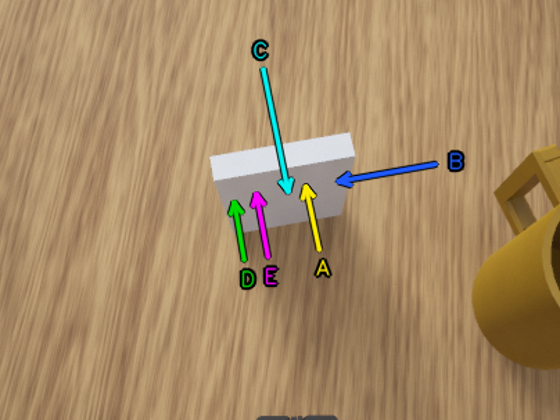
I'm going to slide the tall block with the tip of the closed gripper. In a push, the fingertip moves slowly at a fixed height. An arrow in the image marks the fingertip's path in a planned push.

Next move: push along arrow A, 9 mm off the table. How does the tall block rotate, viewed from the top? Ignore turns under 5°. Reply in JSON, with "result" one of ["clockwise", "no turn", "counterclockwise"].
{"result": "counterclockwise"}
